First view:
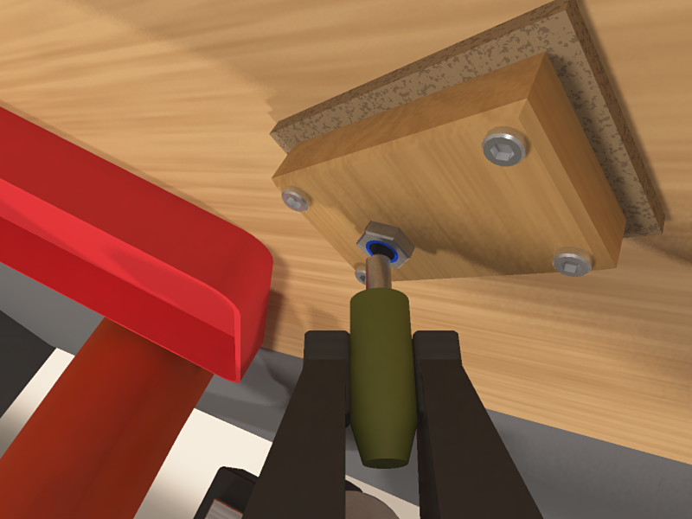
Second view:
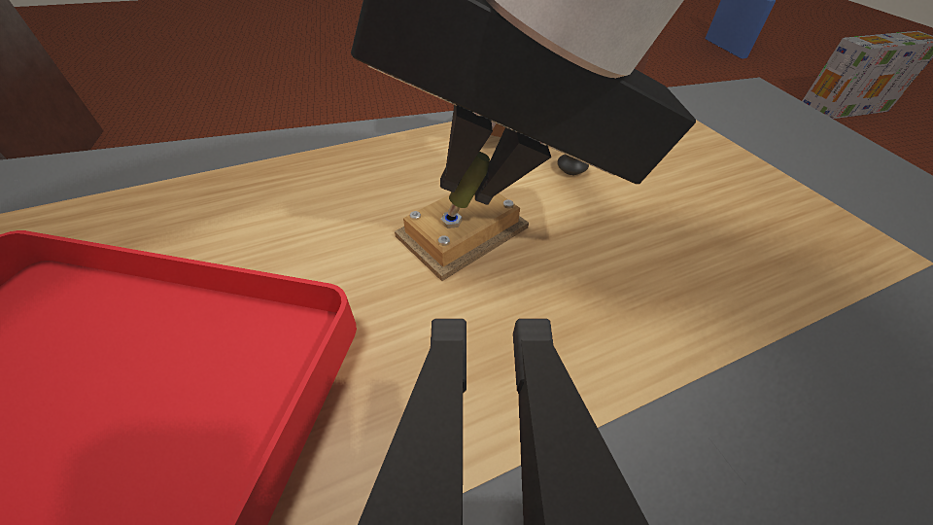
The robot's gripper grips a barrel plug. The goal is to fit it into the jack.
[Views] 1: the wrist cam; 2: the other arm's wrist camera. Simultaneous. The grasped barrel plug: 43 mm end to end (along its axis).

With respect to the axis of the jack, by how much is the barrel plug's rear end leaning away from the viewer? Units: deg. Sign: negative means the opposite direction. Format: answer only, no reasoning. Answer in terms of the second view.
1

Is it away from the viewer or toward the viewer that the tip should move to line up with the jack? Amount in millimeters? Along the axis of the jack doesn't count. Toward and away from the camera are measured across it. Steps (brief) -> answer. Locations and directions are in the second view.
The second view: tip at (451, 214), jack at (451, 217)
The first view: tip at (377, 258), jack at (381, 251)
Let g be the gap along the axis, d the offset away from the second view's camera, and s the offset to the right in the second view
s ≈ -0.1 mm
In the second view it looks 1.7 mm out along the axis: 0.76 g + 0.66 d = 1.7
In the first view it looks 1.8 mm out along the axis: 0.86 g - 0.5 d - 0.12 s = 1.8
Solving: g = 2.1 mm, d = 0.1 mm
Answer: 0.1 mm toward

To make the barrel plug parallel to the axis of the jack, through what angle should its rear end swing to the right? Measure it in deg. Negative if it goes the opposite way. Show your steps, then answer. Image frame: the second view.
Tip at (451, 214)
30 mm back along its center line: (472, 175)
If it were straight, that would be at (450, 172)
The difference has a component of 22.8 px to the right
At about 1.84 px/mm, that's 22.8 / 1.84 = 12.4 mm
Its rear end leans asin(12.4 / 30) = 24° that way, so its tip points to the left
Answer: -24
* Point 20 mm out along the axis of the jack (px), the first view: (344, 327)
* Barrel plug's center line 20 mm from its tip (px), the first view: (380, 342)
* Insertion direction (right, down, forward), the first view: [0.41, -0.77, 0.48]
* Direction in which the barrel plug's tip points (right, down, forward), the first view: [0.00, -0.83, 0.56]
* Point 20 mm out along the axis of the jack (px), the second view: (450, 190)
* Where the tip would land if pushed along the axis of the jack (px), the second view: (451, 217)
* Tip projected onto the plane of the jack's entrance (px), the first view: (381, 251)

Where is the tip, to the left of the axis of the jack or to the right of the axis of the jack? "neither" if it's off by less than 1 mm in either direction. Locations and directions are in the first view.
neither
